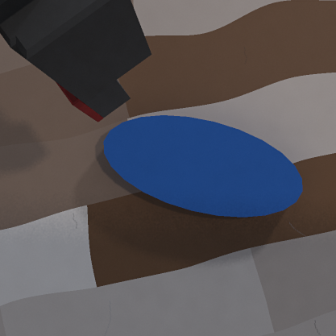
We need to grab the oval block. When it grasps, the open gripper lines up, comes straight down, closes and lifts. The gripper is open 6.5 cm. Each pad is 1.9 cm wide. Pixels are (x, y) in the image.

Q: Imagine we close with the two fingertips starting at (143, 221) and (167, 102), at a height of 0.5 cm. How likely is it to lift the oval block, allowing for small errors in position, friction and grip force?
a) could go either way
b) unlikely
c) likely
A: c
